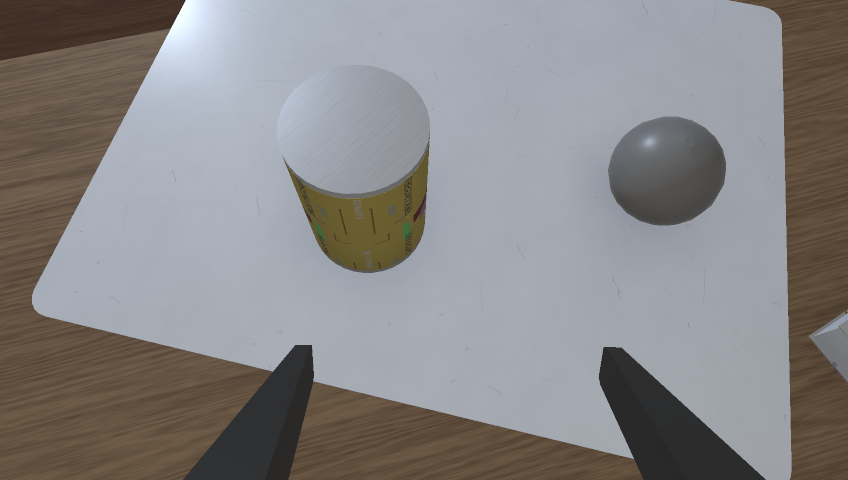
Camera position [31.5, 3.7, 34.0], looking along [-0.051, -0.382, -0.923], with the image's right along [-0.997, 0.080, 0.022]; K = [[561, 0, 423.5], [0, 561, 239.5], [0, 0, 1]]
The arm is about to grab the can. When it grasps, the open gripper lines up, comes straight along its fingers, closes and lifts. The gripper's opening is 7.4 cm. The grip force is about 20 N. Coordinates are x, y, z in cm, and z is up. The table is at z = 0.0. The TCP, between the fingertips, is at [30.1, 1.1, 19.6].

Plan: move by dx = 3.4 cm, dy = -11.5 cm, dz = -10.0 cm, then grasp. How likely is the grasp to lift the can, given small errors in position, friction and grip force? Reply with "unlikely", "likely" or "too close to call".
too close to call

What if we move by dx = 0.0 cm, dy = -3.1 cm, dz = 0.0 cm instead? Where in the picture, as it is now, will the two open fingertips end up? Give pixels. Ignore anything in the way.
[312, 247] and [578, 249]

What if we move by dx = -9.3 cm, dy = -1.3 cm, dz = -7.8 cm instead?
[577, 346] and [759, 347]

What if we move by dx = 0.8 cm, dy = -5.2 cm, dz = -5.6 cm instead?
[313, 251] and [506, 253]

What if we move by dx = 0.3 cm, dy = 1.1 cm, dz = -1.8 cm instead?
[312, 413] and [579, 414]
